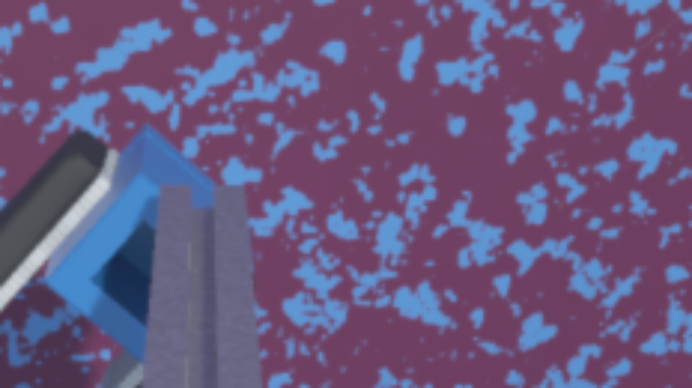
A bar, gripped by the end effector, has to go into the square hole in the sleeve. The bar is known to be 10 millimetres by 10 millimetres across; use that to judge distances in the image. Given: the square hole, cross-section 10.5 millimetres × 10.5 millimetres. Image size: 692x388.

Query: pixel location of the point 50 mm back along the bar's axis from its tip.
(202,378)
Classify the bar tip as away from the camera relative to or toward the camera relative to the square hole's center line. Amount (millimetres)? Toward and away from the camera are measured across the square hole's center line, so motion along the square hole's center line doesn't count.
toward, 9 mm
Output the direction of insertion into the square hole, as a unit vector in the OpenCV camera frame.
[-0.03, -0.44, 0.90]
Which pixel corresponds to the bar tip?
(202,225)
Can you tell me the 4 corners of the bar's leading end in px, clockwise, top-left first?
(160,184), (244,185), (243,266), (161,265)
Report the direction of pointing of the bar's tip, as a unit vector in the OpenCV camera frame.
[-0.03, -0.45, 0.89]
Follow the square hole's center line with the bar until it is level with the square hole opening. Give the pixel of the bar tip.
(202,209)
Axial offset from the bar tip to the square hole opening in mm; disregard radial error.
7 mm
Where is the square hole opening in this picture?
(148,277)
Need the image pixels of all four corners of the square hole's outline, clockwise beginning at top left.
(143,219), (206,274), (152,332), (89,280)
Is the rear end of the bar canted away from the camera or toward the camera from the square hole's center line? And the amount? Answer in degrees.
away, 0.2 degrees
